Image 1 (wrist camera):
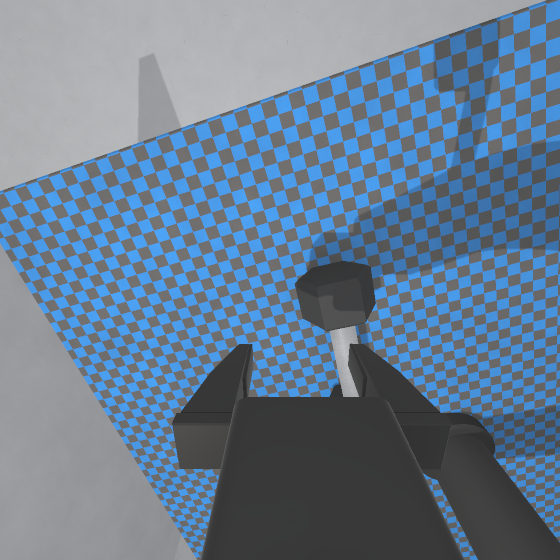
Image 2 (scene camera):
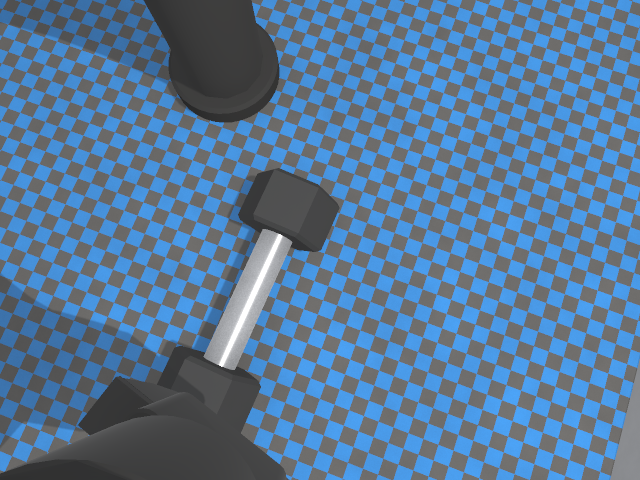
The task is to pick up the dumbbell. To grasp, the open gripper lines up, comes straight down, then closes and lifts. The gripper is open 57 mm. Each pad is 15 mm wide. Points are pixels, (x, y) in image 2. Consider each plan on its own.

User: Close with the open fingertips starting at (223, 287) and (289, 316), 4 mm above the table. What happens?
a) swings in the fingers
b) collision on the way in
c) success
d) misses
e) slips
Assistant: c

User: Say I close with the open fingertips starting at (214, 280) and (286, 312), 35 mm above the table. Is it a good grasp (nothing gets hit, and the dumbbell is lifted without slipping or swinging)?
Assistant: No.

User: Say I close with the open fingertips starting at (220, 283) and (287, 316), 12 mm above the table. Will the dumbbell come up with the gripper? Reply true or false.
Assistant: true
